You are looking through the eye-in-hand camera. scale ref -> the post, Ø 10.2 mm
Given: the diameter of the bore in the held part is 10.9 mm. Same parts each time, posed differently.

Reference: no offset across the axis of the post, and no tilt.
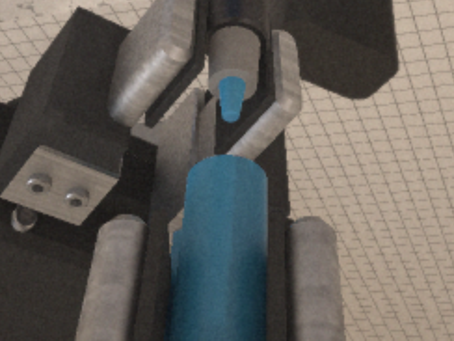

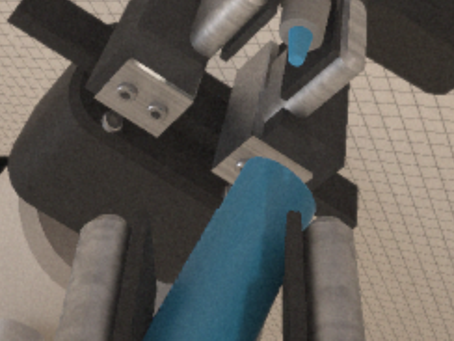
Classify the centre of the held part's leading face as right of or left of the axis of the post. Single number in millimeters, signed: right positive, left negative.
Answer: +1.4

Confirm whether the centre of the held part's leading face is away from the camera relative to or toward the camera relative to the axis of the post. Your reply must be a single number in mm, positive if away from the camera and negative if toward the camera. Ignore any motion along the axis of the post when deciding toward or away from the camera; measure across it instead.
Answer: -0.7
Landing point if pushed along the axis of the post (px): (303, 59)

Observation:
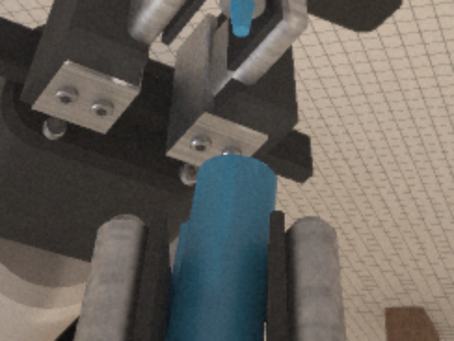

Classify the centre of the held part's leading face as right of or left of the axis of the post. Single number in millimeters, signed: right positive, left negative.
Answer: +0.5

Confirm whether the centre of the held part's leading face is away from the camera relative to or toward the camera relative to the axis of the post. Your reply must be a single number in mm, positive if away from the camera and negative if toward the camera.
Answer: +4.0
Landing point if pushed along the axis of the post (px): (243, 44)

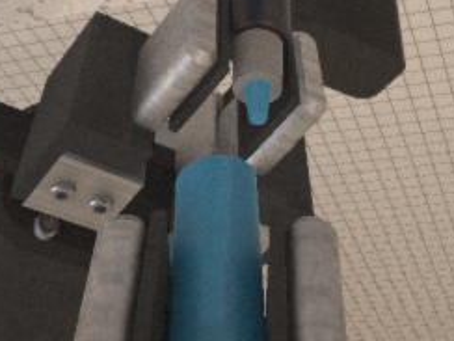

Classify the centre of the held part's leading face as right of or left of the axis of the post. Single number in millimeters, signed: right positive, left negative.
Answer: -6.8
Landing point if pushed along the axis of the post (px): (219, 119)

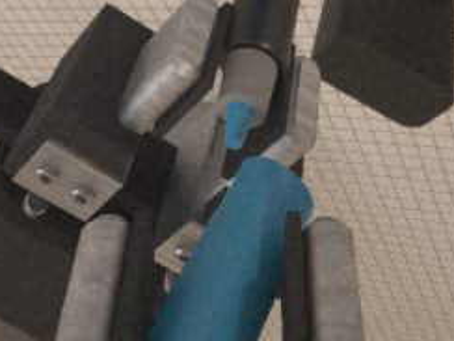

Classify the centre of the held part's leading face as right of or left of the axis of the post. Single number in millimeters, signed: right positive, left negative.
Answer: +8.6

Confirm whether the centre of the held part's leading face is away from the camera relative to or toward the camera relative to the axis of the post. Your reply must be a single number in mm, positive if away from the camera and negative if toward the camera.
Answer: -1.4
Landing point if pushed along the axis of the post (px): (283, 151)

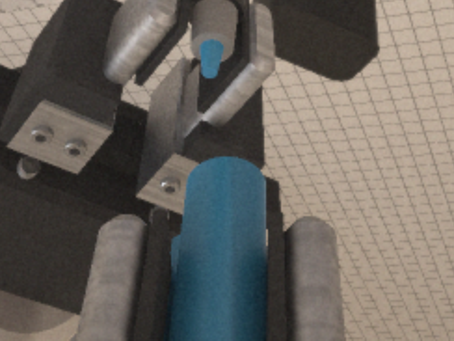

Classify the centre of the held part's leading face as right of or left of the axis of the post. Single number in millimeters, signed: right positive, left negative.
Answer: +4.5

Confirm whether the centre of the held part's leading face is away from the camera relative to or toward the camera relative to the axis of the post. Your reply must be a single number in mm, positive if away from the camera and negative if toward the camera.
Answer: -6.3
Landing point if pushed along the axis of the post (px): (233, 52)

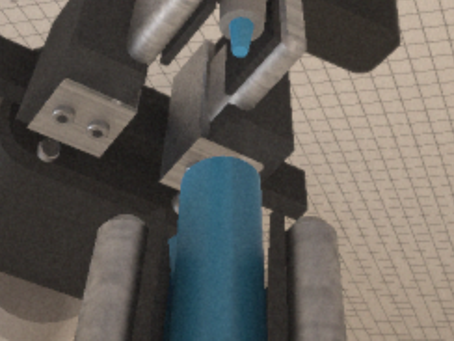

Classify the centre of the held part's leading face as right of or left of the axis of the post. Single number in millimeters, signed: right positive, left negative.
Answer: -1.8

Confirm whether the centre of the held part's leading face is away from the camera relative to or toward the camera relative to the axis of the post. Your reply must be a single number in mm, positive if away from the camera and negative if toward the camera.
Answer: +2.8
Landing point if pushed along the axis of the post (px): (230, 61)

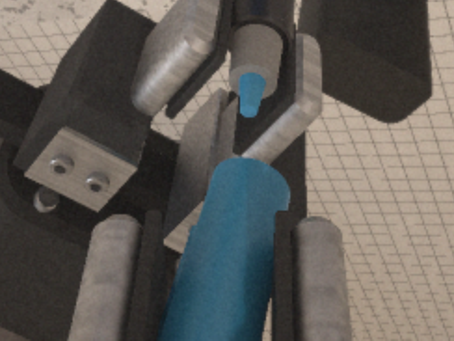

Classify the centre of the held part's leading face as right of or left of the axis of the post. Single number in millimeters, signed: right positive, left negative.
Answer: +2.0

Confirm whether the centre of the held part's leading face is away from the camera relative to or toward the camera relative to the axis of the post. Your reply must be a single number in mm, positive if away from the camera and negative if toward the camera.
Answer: +1.3
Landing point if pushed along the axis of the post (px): (258, 118)
